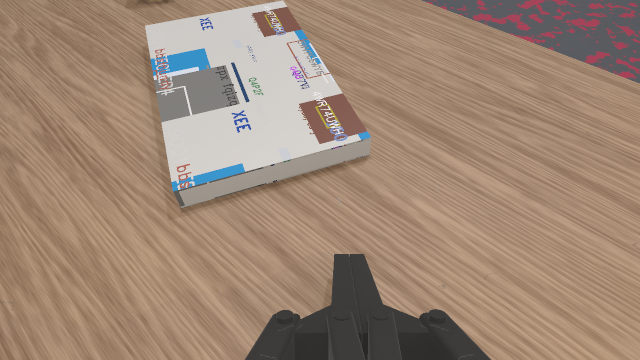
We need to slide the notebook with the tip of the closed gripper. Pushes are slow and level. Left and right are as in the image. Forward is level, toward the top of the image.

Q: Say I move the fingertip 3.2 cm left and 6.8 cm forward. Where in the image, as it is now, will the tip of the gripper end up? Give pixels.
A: [276, 140]

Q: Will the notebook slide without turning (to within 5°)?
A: Yes
